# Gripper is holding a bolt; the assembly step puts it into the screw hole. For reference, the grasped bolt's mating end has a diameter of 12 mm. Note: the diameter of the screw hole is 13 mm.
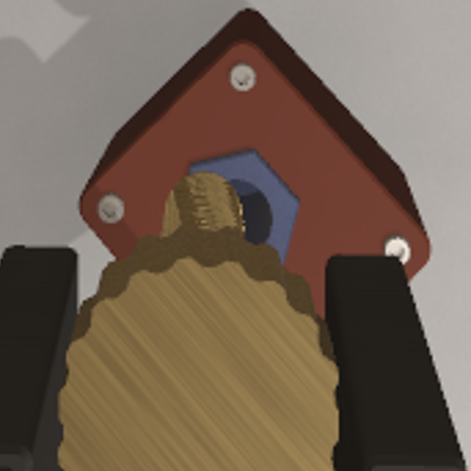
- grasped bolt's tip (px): (203, 210)
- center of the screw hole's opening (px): (235, 218)
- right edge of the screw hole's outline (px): (272, 226)
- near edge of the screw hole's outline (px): (241, 180)
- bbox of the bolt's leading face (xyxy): [166, 170, 240, 251]
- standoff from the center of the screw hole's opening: 27.9 mm
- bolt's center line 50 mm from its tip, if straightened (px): (172, 365)
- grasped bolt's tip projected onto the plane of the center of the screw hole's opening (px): (214, 158)
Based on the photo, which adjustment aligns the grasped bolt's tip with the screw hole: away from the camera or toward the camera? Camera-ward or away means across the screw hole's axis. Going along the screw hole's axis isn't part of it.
away
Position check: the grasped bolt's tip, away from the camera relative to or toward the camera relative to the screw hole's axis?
toward
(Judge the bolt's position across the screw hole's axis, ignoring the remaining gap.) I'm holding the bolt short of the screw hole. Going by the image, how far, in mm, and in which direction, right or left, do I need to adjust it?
5.4 mm, right
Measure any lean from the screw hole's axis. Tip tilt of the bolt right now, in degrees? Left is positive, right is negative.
+3.4°
